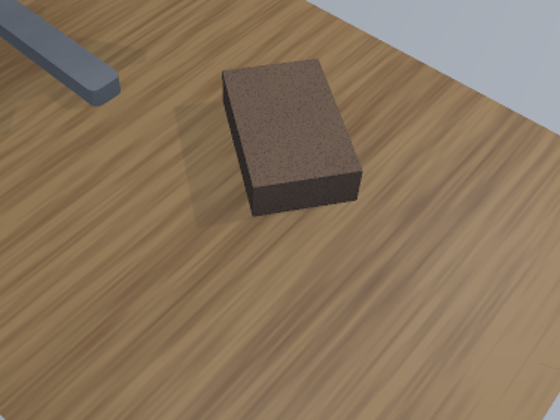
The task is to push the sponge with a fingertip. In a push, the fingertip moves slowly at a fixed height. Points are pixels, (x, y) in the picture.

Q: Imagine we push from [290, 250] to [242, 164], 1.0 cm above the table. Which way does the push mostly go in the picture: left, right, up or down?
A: up

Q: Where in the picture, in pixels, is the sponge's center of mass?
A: [287, 133]

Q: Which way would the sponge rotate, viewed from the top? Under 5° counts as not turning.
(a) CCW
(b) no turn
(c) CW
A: c
